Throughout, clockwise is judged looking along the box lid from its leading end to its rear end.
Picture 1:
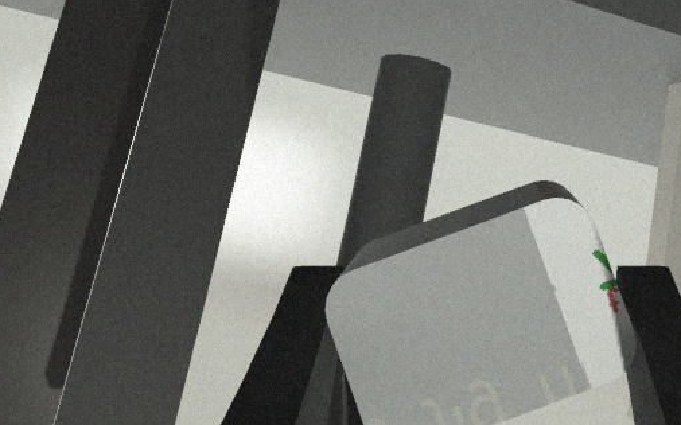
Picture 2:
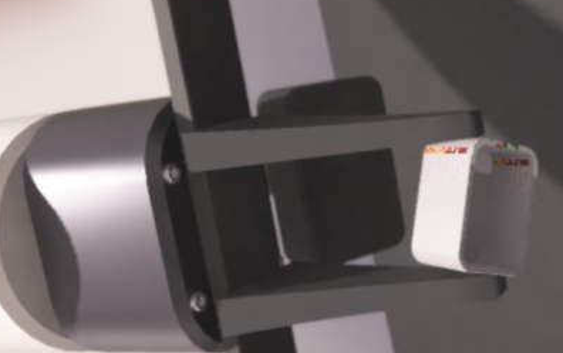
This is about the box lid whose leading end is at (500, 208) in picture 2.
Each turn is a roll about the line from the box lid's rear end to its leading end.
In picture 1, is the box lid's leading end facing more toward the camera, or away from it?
away
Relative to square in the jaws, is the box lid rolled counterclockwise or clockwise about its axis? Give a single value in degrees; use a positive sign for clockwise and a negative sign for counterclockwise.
20
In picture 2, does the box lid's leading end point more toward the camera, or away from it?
toward
